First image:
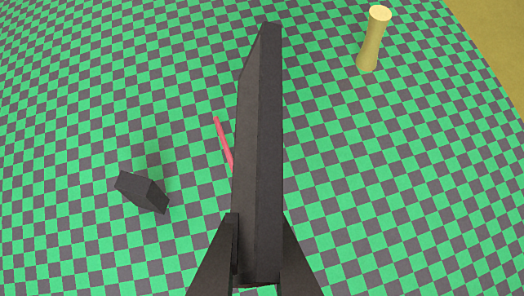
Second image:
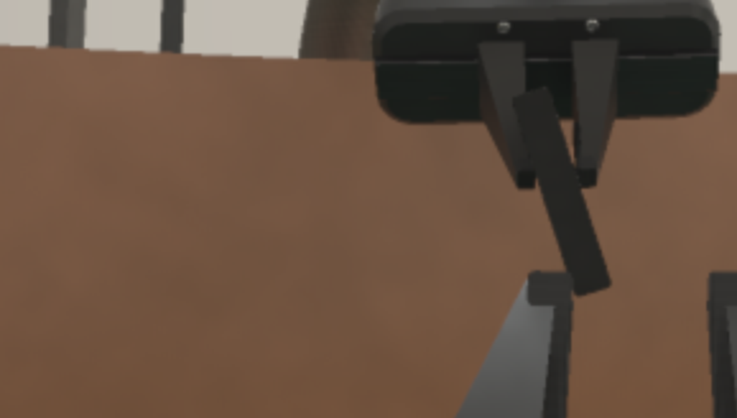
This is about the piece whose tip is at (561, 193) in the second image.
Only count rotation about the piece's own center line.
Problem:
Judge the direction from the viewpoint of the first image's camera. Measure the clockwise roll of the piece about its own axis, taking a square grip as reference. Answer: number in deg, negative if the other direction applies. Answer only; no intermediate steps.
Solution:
16
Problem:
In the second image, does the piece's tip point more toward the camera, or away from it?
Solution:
toward
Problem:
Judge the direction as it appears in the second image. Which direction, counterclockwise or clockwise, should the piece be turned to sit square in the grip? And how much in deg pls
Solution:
16° clockwise
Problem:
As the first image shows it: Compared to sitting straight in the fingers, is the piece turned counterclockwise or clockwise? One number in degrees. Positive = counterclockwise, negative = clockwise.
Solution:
-16
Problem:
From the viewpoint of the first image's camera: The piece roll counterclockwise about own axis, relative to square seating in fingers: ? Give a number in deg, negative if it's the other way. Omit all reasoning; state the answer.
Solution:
-16
